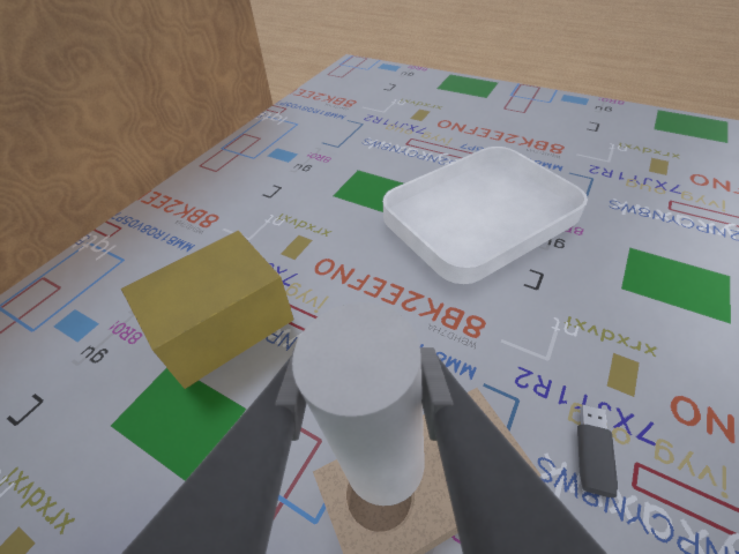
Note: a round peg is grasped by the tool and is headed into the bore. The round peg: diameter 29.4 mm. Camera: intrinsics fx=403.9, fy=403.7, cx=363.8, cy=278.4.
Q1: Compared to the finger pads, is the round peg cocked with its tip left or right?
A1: Right

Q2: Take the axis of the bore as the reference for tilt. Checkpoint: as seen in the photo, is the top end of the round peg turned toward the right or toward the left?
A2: left

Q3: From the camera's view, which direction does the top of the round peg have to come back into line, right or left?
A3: Right

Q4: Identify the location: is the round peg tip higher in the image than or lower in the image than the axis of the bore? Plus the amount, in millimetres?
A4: 0.2 mm lower

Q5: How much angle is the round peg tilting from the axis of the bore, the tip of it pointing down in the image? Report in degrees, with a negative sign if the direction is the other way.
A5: 0

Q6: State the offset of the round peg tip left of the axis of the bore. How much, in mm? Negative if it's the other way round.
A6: -3.0

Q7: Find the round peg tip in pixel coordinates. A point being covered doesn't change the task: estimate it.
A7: (384, 461)

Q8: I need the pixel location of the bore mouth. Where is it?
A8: (378, 493)

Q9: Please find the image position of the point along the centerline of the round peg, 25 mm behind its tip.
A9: (377, 436)

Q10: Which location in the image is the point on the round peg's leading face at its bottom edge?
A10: (385, 505)

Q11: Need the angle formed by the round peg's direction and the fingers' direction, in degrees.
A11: 60

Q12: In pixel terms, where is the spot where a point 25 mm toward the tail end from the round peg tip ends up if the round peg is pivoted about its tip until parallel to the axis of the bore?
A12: (383, 436)

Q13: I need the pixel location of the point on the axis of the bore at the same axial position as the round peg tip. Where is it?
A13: (376, 461)

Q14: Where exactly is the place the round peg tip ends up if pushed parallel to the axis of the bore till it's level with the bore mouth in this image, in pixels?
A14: (385, 493)
